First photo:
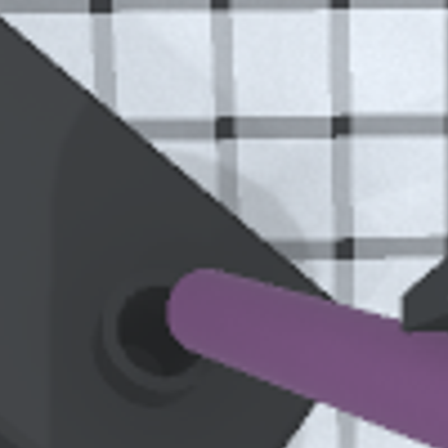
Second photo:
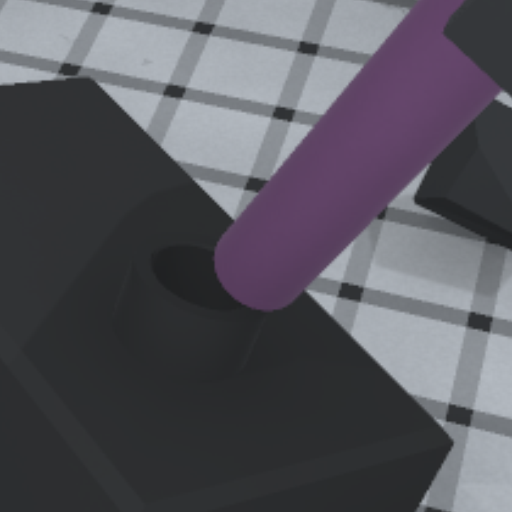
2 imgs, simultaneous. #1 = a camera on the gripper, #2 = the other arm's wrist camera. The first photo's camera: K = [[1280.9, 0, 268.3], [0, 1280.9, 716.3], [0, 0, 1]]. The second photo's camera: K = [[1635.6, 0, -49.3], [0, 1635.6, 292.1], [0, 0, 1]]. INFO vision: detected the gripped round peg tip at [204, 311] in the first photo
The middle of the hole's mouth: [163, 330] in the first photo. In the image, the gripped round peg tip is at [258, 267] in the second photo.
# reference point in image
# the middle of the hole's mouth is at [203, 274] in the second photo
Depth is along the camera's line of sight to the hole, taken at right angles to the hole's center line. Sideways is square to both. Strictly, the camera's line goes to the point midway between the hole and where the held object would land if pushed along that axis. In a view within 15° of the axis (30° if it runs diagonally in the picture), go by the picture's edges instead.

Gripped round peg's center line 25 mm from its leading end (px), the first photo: [293, 341]
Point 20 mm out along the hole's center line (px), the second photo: [264, 124]
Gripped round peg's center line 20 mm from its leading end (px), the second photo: [338, 179]
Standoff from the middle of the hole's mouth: 2.5 mm
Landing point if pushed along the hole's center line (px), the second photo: [251, 284]
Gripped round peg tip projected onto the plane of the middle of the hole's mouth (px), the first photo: [200, 316]

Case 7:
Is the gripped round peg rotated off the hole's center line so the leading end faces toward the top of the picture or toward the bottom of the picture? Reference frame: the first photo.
Up

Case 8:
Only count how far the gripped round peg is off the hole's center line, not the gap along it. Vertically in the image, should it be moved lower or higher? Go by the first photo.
Lower

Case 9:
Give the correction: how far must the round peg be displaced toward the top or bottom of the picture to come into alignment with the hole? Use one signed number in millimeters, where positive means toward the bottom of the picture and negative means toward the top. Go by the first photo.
+2.2 mm

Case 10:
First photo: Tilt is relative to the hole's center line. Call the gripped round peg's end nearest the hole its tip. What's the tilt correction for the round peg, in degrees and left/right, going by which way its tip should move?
12° right

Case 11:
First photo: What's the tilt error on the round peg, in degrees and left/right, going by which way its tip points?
12° left

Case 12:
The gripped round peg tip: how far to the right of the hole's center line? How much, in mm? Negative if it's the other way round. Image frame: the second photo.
5.2

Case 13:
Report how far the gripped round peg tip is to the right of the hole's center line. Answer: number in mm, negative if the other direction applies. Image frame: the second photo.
5.2
